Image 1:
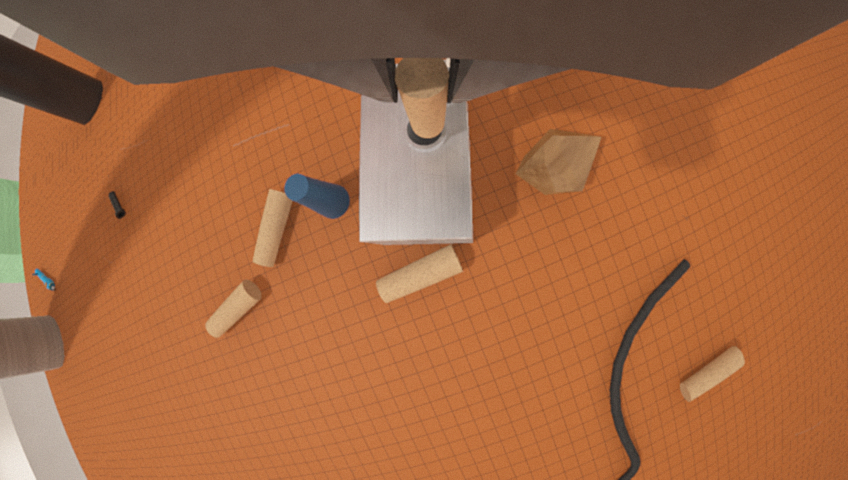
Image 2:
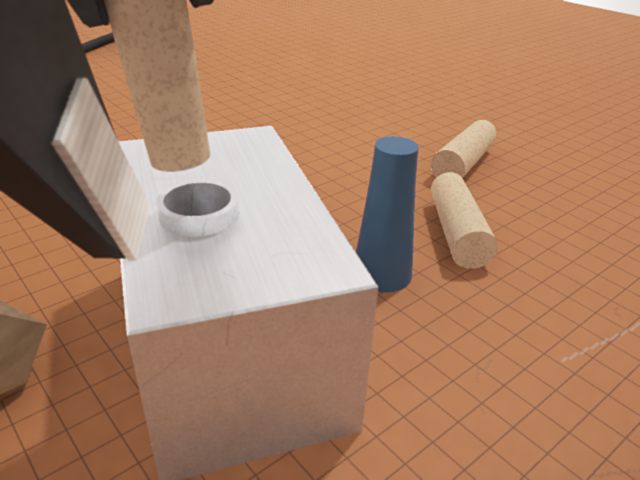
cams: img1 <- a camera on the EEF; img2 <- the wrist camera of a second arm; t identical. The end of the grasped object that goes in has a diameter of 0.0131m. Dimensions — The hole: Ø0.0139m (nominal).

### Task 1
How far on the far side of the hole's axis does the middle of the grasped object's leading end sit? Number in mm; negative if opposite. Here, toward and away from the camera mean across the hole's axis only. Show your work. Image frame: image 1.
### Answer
Image 1: tip at [427, 122], hole at [424, 128]
Image 2: tip at [180, 158], hole at [197, 198]
Let g be the gap along the axis, d the offset away from image 1's camera, and s the offset to the right in image 1
s ≈ 1.9 mm
In image 1 it looks 1.7 mm out along the axis: 0.37 g + 0.93 d - 0.02 s = 1.7
In image 2 it looks 8.2 mm out along the axis: 0.87 g - 0.45 d - 0.2 s = 8.2
Solving: g = 9.0 mm, d = -1.7 mm
Final answer: -1.7

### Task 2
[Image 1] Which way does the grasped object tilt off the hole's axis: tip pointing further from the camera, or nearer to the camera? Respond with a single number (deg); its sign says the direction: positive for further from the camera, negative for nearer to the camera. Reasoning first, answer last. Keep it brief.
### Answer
Tip at [427, 122]
30 mm back along its center line: [423, 88]
If it were straight, that would be at [414, 85]
The difference has a component of 6.2 px nearer to the camera
At about 3.09 px/mm, that's 6.2 / 3.09 = 2.0 mm
Its top leans asin(2.0 / 30) = 4° that way, so its tip points further from the camera
Final answer: 4

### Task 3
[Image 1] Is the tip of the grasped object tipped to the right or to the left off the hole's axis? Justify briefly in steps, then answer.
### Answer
Tip at [427, 122]
30 mm back along its center line: [423, 88]
If it were straight, that would be at [414, 85]
The difference has a component of 7.4 px to the right
At about 3.58 px/mm, that's 7.4 / 3.58 = 2.1 mm
Its top leans asin(2.1 / 30) = 4° that way, so its tip points to the left
Final answer: left
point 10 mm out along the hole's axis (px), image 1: [420, 119]
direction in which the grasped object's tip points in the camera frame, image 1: [0.05, 0.01, 1.00]
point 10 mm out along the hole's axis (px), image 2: [192, 154]
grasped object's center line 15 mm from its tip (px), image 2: [164, 83]
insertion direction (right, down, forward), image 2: [-0.03, 0.82, 0.57]
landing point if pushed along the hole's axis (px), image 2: [185, 197]
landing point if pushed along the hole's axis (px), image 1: [430, 130]

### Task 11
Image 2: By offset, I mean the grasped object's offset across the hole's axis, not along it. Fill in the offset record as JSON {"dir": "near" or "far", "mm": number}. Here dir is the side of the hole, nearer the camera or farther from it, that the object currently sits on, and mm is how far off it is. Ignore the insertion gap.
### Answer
{"dir": "far", "mm": 0.8}

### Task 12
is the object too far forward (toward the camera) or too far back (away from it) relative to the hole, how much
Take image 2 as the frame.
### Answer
too far back, 0.8 mm

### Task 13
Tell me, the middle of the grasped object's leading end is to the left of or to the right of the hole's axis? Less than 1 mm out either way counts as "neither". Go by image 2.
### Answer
left

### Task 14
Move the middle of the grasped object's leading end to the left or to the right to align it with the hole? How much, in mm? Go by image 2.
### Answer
right, 2.4 mm
